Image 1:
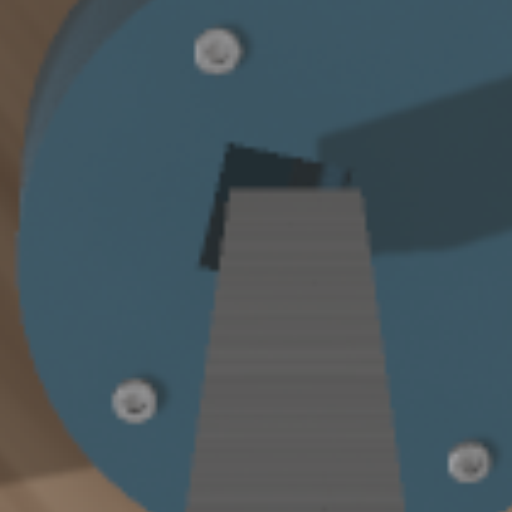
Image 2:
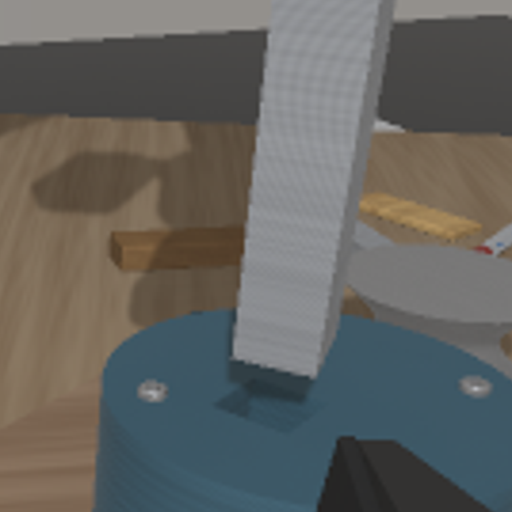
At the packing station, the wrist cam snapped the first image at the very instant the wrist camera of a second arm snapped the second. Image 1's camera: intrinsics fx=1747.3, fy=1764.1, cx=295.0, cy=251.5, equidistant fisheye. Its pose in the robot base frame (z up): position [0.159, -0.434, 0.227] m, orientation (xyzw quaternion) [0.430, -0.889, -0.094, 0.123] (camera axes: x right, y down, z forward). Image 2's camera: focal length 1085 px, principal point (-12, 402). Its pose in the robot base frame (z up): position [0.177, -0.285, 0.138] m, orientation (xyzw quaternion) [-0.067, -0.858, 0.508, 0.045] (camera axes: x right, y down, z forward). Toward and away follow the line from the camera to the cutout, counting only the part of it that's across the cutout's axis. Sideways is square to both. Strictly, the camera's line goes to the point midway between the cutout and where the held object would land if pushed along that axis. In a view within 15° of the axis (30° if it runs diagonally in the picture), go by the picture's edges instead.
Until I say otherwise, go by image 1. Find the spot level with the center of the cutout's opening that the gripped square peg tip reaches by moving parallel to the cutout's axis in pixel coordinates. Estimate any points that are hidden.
(282, 224)
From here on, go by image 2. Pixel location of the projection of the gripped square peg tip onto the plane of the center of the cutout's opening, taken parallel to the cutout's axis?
(275, 403)
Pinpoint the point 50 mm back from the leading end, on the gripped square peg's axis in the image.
(333, 11)
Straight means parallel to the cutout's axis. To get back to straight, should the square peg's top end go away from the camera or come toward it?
Away
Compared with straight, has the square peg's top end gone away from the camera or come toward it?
Toward
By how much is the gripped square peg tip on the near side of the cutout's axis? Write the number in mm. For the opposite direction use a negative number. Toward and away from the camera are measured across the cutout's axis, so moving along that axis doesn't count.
-1
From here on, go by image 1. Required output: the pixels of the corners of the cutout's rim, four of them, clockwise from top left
(227, 142), (352, 169), (321, 291), (198, 267)
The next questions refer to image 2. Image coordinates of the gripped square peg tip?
(284, 347)
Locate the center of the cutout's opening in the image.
(270, 404)
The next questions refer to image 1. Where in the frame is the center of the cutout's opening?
(275, 218)
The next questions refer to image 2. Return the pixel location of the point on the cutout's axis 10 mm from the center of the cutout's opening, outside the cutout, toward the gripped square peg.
(279, 346)
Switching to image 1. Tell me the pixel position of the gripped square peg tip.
(295, 251)
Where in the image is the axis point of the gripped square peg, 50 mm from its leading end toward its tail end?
(295, 466)
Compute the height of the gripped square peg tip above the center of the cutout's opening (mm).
10 mm
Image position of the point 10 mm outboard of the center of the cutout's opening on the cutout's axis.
(288, 245)
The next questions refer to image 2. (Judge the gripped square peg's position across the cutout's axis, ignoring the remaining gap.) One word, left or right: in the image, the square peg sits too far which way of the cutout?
right
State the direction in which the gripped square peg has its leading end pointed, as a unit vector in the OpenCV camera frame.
[0.04, 0.81, 0.59]
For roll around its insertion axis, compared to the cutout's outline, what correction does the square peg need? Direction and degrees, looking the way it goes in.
Clockwise 14°
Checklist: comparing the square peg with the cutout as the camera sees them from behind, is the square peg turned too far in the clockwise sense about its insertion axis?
No
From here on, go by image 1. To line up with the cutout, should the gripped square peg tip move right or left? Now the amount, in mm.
0 mm
